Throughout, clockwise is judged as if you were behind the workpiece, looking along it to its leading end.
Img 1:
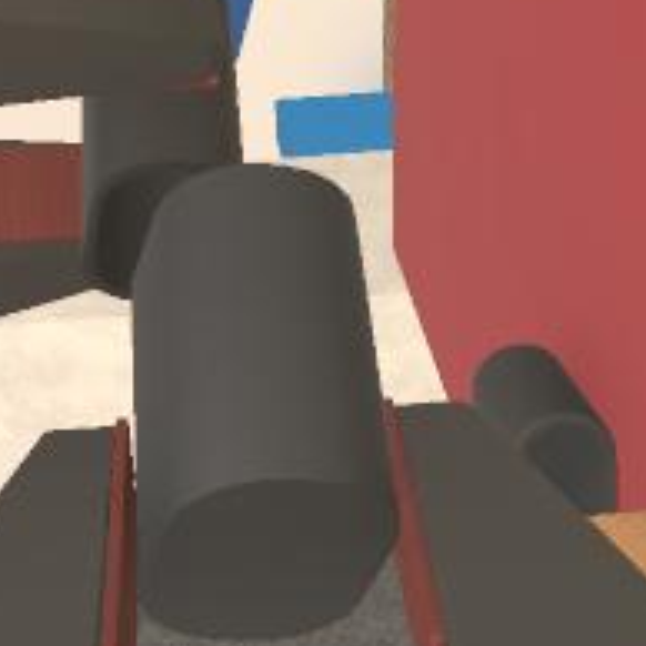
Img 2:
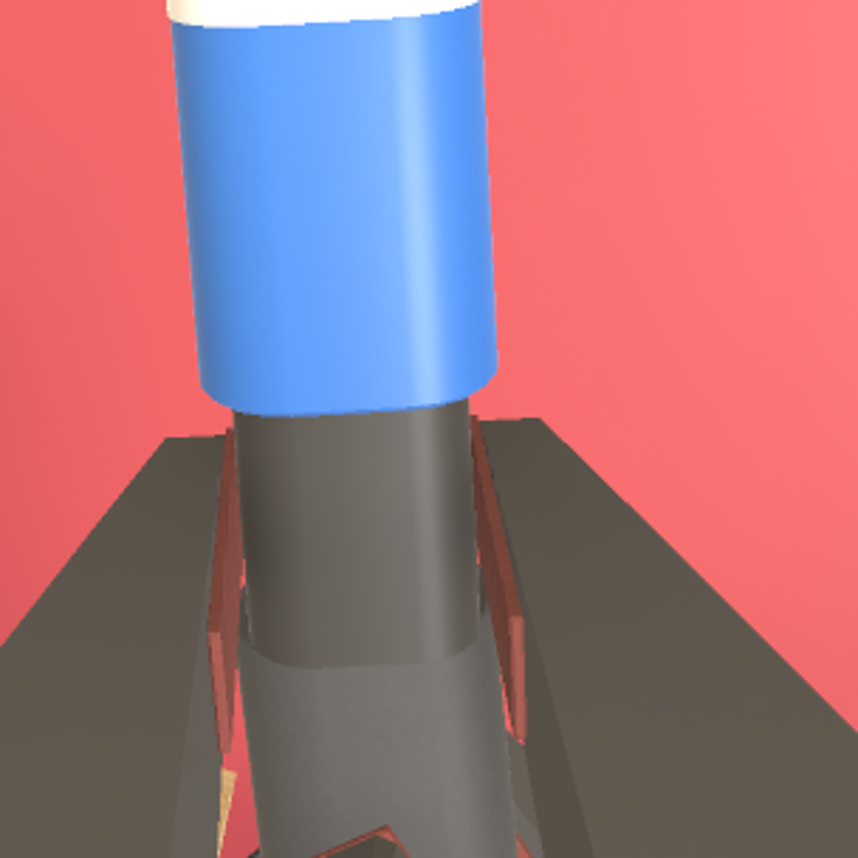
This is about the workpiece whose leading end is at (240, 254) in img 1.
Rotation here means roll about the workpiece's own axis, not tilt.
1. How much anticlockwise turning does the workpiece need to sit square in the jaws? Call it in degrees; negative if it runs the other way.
16
